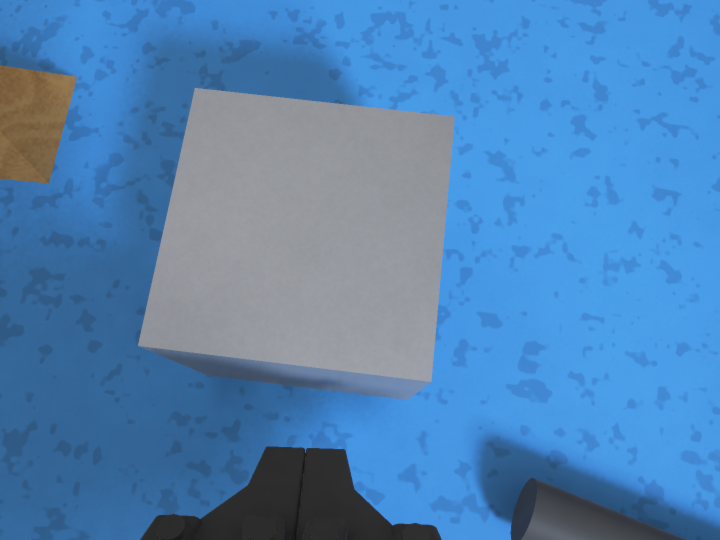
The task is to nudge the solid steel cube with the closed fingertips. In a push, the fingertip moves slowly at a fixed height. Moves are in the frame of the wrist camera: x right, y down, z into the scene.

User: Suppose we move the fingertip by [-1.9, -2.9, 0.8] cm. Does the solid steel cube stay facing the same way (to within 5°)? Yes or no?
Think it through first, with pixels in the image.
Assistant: The push goes from [306, 479] to [224, 330].
In the image, it goes mostly up.
The center of mass is at [314, 263]. Projected to the push's height, it's at [311, 251].
The push's line passes left of the center of mass.
Pushing up, left of the center of mass, turns it clockwise.
Answer: No

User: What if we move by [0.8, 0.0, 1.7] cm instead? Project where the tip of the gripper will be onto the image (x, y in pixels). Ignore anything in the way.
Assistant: [349, 454]

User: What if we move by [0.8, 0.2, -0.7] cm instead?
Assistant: [345, 503]

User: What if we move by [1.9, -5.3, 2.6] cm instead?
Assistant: [395, 228]
